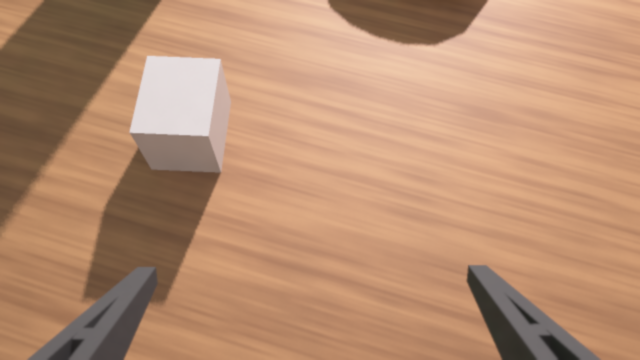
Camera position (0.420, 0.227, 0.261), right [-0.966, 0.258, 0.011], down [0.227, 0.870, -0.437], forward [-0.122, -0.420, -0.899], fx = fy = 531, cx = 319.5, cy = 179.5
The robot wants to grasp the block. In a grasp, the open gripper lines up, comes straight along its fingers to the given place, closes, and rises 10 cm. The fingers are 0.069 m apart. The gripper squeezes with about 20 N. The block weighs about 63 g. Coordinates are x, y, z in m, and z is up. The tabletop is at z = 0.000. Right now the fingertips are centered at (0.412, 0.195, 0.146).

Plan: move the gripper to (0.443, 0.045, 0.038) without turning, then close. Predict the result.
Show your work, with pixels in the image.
Open fingertips: (115, 72) and (249, 72)
Their height above the table: 0.038 m
Way in: clear.
The fingers overlap it by 0.004 m from their tips.
Width at the pads: 0.038 m
Once gripped, the pads press on it about 5° from head-on.
Weight: about 63 g
Center of mass: (185, 115)
The pads can hold that.
Answer: It's held firmly, and lifts cleanly.

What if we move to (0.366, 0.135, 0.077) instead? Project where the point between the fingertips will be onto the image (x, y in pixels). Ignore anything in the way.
(388, 149)
